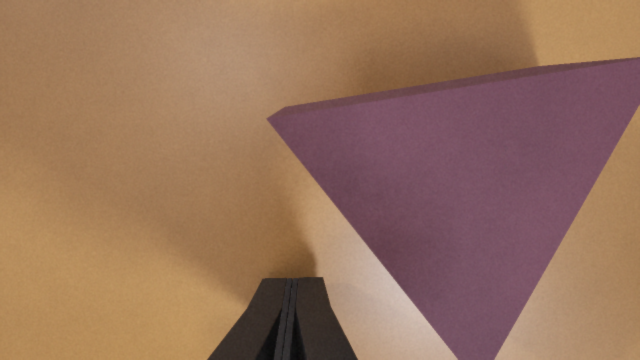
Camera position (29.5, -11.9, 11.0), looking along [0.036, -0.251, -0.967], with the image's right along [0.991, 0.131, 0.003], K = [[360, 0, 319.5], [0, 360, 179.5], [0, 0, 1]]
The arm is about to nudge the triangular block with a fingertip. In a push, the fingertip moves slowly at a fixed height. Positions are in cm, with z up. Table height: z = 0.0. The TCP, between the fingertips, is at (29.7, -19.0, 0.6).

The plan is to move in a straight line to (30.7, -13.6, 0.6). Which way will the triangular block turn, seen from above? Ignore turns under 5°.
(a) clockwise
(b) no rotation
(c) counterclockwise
a

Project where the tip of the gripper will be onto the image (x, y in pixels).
(351, 151)

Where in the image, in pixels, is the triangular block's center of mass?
(437, 178)

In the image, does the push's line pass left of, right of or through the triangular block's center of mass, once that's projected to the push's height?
Left of it
